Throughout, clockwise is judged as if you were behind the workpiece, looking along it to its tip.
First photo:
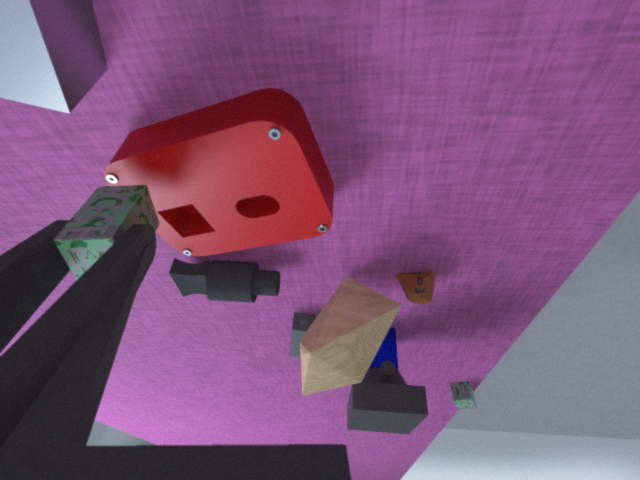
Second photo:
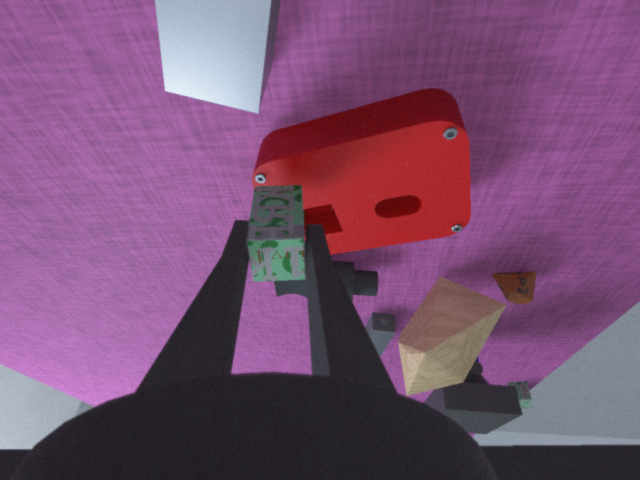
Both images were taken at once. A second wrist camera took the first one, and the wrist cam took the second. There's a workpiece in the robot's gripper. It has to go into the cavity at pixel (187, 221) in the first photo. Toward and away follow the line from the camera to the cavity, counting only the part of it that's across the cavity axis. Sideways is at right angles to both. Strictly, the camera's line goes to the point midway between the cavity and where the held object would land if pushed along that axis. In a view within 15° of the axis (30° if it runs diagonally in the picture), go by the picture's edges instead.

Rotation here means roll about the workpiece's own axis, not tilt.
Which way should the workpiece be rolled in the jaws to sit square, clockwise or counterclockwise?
Clockwise
